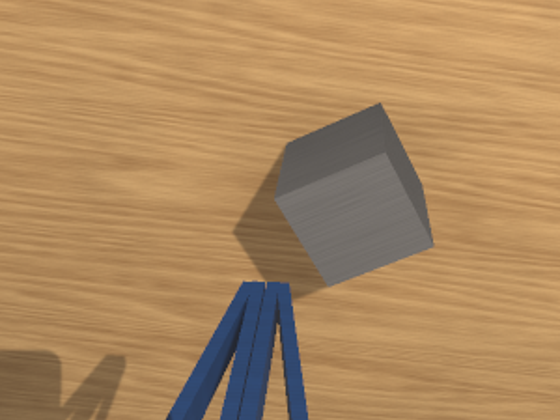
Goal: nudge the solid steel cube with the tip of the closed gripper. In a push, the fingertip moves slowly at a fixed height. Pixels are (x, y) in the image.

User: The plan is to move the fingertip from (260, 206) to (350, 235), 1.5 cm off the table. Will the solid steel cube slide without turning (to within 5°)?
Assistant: No

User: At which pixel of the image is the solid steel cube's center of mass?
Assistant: (355, 191)

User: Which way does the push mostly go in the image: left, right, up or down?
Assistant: right
